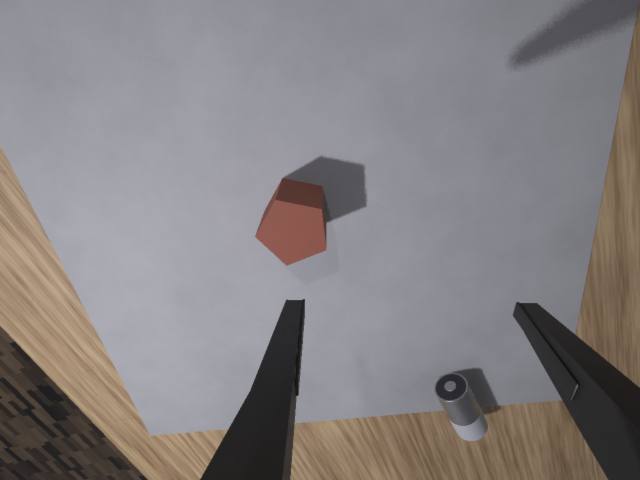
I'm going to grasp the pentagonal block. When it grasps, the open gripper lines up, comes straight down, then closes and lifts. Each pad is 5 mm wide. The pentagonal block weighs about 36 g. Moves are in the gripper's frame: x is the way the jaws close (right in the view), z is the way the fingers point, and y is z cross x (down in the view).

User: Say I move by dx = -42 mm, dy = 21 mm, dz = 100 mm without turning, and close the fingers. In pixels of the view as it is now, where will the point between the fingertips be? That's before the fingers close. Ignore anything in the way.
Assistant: [293, 227]

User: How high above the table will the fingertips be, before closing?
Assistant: 34 mm

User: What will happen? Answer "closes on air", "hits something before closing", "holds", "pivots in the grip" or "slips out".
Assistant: holds
